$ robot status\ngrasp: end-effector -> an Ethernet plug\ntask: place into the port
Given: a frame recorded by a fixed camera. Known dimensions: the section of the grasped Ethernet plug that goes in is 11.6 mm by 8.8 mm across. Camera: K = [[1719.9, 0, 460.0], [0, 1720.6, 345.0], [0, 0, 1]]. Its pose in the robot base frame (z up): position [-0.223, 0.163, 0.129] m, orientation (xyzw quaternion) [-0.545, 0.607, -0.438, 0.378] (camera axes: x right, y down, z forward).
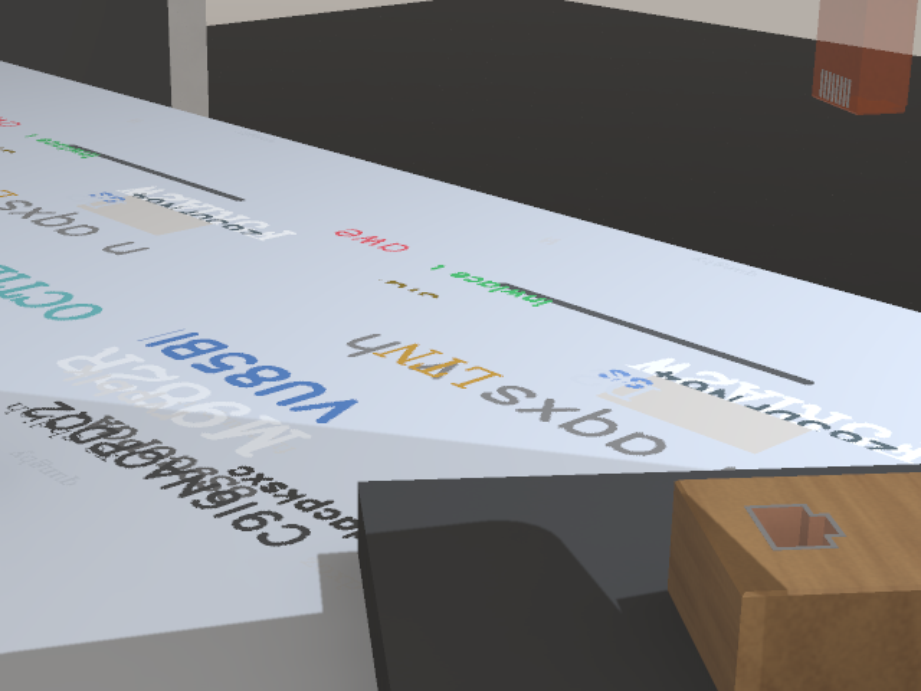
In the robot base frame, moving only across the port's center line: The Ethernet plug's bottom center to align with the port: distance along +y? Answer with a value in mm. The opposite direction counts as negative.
4.3
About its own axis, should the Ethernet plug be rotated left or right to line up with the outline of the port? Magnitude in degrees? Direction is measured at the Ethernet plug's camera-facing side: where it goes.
10 degrees left
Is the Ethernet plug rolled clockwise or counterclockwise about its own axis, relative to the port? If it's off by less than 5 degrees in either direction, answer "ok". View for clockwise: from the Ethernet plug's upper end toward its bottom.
counterclockwise
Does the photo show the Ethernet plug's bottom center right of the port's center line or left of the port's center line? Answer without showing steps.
right
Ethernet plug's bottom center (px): (857, 105)
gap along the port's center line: 57.0 mm
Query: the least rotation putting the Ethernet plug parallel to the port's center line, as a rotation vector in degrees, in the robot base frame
[0, 0, 0]
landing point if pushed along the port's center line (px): (817, 521)
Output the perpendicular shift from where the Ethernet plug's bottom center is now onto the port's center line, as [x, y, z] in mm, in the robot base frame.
[-1.4, 4.3, 0.0]
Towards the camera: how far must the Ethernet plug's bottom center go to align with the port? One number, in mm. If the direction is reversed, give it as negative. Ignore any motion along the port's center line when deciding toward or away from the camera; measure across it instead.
2.8
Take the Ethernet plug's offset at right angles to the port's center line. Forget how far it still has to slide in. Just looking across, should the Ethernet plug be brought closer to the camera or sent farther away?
closer
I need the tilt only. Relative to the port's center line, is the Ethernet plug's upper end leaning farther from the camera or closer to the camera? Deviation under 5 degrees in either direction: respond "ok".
ok
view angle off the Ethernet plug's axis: 79 degrees
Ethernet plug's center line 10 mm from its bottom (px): (864, 24)
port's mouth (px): (789, 526)
